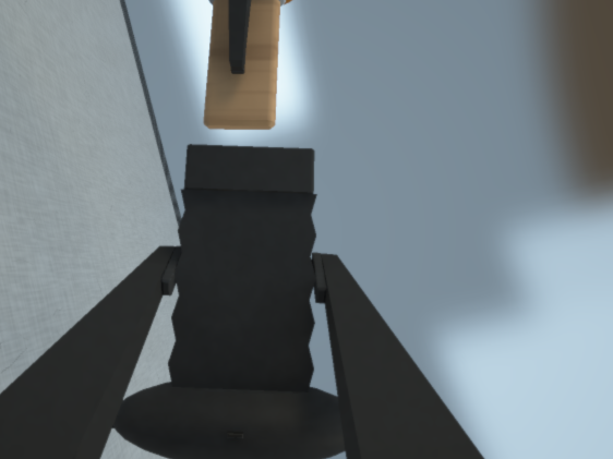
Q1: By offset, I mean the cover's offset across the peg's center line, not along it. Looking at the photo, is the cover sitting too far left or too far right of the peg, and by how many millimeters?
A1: Too far right, 3.8 mm
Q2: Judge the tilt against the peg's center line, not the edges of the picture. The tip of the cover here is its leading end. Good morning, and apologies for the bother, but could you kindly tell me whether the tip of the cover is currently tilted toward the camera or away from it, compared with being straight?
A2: Toward
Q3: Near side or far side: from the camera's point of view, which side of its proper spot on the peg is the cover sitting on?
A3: Near side
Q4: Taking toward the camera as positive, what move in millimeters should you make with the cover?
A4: -24.9 mm
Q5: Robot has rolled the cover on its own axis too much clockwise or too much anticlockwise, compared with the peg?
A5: clockwise
